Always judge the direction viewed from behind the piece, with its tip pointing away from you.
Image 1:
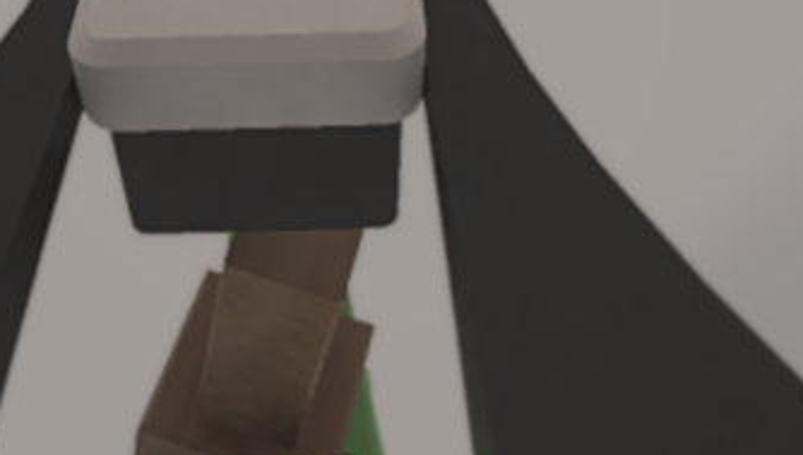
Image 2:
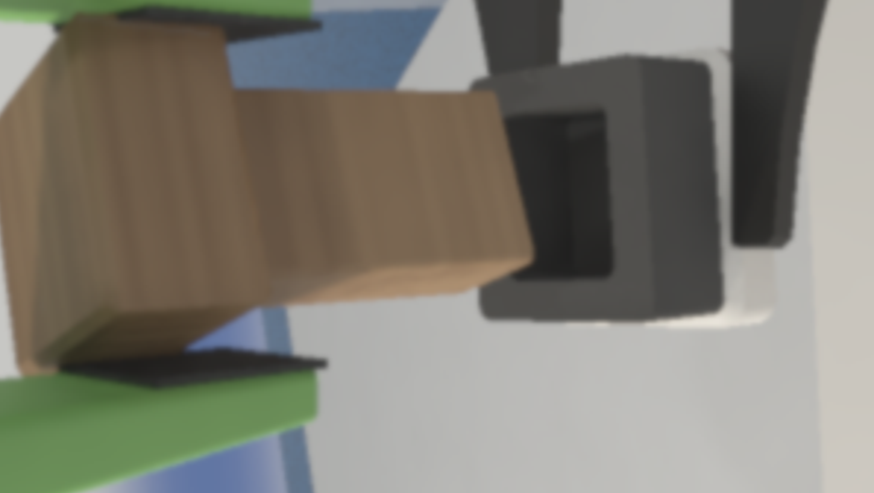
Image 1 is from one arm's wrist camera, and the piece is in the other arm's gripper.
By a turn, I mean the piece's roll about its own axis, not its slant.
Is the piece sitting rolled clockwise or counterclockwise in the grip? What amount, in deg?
counterclockwise, 18 degrees
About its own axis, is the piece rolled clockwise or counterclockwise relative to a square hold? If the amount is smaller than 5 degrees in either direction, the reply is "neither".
counterclockwise
